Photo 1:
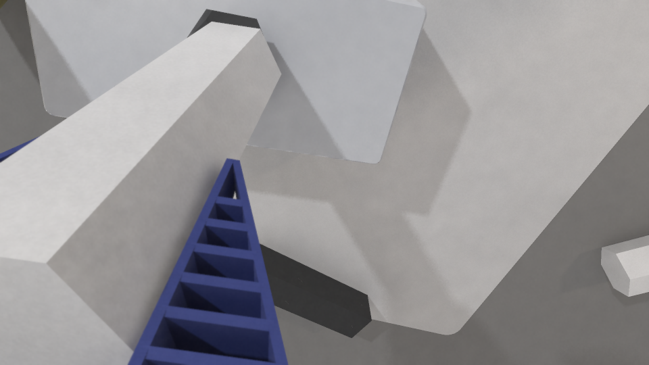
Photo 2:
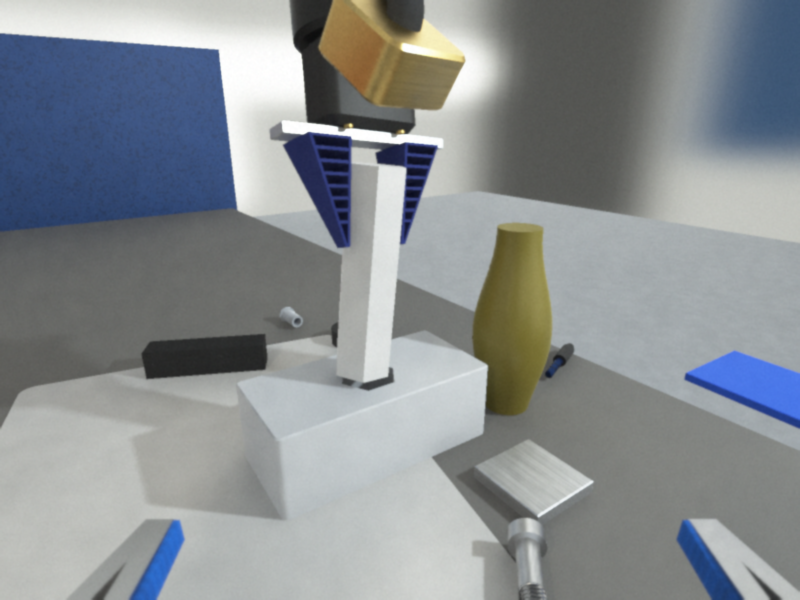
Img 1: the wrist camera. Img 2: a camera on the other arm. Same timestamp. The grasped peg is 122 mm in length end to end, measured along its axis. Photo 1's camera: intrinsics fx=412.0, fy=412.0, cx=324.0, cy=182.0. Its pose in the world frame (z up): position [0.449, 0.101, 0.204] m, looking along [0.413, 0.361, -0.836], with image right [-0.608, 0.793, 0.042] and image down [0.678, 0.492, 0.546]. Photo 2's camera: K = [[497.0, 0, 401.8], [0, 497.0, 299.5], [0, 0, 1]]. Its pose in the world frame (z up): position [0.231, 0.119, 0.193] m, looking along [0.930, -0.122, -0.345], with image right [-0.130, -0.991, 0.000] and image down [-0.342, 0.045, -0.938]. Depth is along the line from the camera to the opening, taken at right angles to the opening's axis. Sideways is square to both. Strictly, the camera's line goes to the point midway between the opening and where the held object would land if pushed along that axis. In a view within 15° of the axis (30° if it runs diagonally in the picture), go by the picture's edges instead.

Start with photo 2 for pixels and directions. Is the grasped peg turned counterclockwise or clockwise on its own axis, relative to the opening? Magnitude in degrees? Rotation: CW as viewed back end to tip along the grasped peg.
Counterclockwise, 4 degrees
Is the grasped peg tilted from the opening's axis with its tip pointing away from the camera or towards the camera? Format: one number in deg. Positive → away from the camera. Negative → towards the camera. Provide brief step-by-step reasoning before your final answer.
If it were straight, the grasped peg would be seen about 62° from end-on
It's seen about 65° from end-on
Its back end leans 65 - 62 = 3° away from the camera, so its tip points towards the camera
Final answer: -3
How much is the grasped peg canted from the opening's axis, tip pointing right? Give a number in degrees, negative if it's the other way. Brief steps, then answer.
Tip at x=361, y=369
50 mm back along its center line: x=367, y=291
If it were straight, that would be at x=359, y=293
The difference has a component of 8.0 px right
At about 1.72 px/mm, that's 8.0 / 1.72 = 4.7 mm
Its back end leans asin(4.7 / 50) = 5° that way, so its tip points left
Final answer: -5
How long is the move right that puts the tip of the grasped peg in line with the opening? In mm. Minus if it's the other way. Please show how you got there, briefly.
Tip at x=361, y=369, opening at x=368, y=375
Gap along the axis ≈ 4.2 mm
Pushed straight in, it lands at x=361, y=375
Its miss has a component of 6.5 px left
Scale that way ≈ 1.62 px/mm
Offset = 6.5 / 1.62 = 4.0 mm
Final answer: 4.0
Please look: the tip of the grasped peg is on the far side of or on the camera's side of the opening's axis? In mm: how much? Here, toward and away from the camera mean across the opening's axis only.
Far side, 0.4 mm
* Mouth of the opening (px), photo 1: x=228, y=56
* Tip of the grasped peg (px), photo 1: x=235, y=67
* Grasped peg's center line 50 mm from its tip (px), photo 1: x=191, y=119
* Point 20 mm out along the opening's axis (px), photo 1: x=219, y=73
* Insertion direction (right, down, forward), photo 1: [-0.04, -0.55, 0.84]
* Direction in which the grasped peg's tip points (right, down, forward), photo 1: [0.06, -0.53, 0.85]
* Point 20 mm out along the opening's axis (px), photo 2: x=367, y=346
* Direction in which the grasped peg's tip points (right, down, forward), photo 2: [-0.09, 0.95, 0.29]
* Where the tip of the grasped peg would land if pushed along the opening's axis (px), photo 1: x=236, y=63
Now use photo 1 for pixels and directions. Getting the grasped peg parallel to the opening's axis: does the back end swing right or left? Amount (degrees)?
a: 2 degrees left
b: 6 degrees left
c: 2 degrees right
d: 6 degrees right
d
